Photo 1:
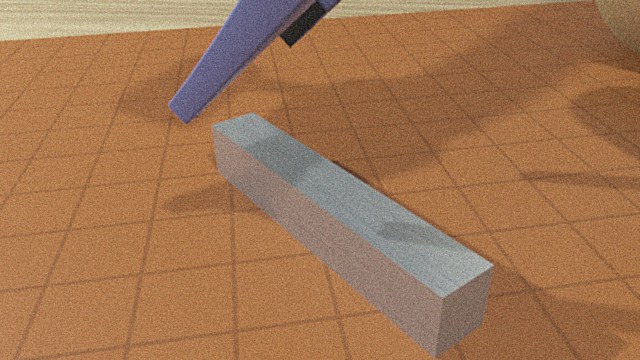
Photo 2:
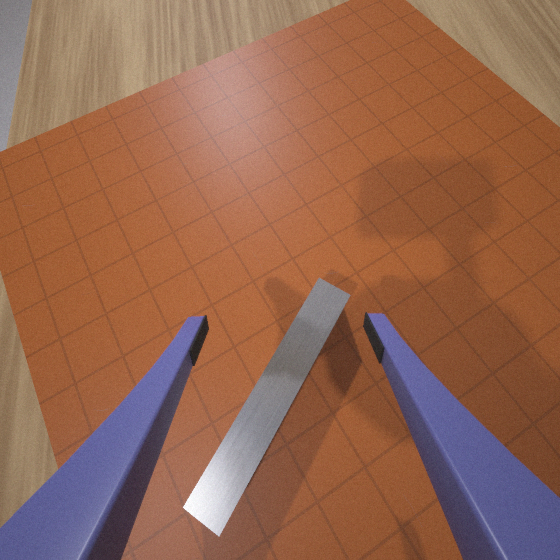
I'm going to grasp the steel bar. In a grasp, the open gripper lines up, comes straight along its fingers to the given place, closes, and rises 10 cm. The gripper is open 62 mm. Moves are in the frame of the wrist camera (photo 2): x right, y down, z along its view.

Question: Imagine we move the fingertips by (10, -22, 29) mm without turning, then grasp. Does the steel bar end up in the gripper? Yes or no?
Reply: No

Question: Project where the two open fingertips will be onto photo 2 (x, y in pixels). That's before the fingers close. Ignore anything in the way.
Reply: (243, 270) and (365, 268)

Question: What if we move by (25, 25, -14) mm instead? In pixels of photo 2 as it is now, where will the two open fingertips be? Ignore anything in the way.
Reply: (269, 399) and (449, 398)

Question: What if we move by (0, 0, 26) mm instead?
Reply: (222, 313) and (347, 311)
